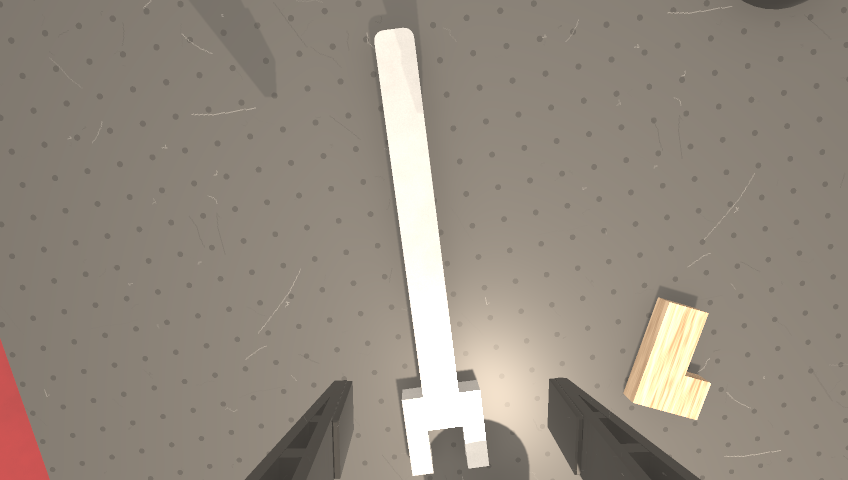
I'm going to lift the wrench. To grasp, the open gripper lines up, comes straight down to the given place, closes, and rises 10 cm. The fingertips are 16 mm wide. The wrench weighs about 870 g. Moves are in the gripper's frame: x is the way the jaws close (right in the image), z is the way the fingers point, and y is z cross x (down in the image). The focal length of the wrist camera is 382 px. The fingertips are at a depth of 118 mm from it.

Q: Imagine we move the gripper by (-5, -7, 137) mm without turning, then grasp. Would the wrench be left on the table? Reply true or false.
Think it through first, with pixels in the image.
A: Open fingertips: (380, 283) and (471, 282)
Their height above the table: 7 mm
Way in: clear.
The fingers overlap it by 7 mm from their tips.
Width at the pads: 25 mm
Once gripped, the pads press on it about 5° from head-on.
Weight: about 870 g
Center of mass: (426, 282), 1 mm horizontally from the middle of where it's gripped
The pads can hold that.
Answer: false

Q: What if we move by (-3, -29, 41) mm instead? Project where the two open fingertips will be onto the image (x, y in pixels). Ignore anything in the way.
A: (360, 283) and (507, 282)
